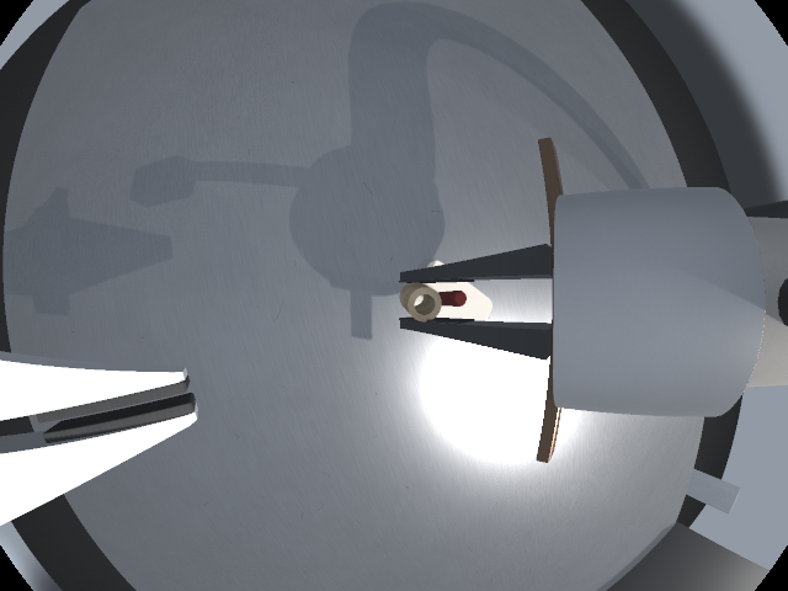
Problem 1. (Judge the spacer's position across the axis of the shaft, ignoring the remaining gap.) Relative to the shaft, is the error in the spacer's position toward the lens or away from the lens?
Toward the lens
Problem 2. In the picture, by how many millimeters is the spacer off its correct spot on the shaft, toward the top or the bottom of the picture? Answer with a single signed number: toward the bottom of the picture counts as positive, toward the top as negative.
-1.7 mm
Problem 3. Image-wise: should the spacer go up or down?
Down
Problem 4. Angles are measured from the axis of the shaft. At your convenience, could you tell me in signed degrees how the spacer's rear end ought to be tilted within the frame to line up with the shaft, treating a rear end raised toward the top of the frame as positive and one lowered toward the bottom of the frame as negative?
+10°
